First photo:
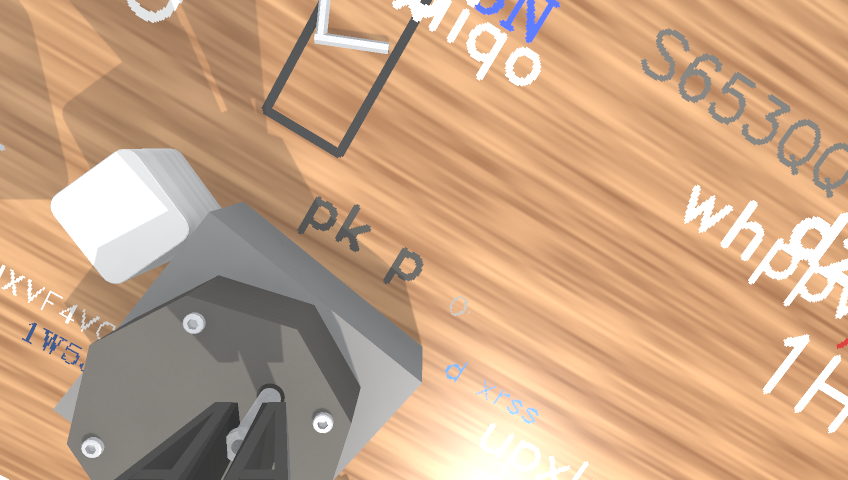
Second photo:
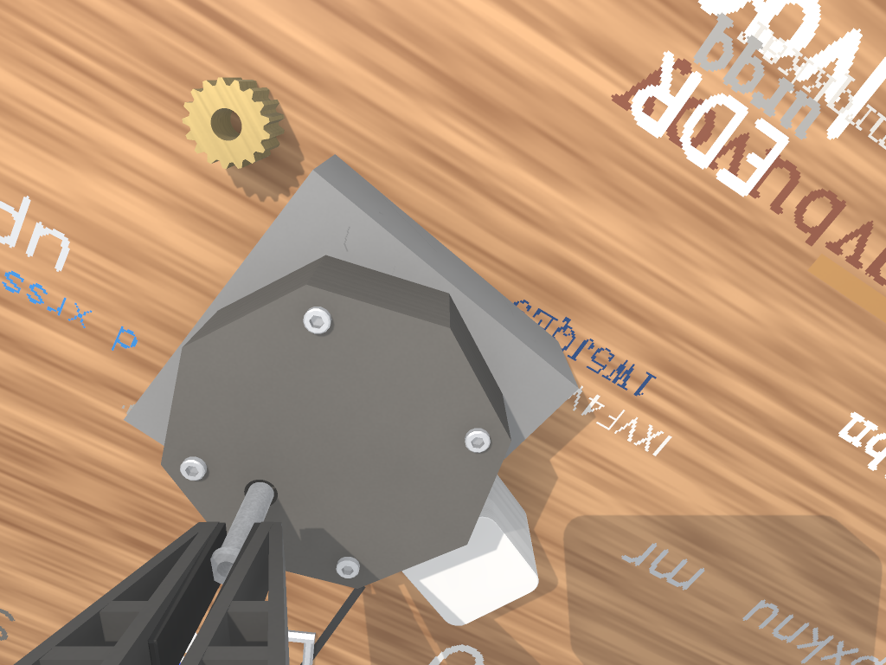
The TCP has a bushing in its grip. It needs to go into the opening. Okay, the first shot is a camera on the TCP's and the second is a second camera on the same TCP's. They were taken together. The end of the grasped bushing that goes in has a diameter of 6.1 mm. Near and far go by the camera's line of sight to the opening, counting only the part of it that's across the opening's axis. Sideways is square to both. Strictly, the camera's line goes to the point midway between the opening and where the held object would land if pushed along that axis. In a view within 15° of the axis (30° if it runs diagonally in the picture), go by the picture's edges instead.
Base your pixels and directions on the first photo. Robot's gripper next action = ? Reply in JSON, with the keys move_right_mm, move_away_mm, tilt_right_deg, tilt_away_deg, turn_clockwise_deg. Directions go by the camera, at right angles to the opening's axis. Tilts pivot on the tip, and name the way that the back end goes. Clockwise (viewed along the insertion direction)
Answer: {"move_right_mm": -0.1, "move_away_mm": -0.4, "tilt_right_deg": 0, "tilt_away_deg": 0, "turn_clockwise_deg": 0}
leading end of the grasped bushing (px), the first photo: (270, 398)
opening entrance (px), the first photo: (270, 396)
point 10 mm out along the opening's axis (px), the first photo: (259, 414)
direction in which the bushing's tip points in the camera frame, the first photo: [0.00, -0.17, 0.99]
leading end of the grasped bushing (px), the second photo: (261, 492)
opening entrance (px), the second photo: (261, 493)
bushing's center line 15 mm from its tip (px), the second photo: (242, 535)
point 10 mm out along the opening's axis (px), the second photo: (248, 521)
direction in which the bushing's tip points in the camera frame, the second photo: [0.00, -0.38, 0.93]
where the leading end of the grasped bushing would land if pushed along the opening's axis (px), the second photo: (261, 492)
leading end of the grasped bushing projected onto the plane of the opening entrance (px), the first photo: (270, 397)
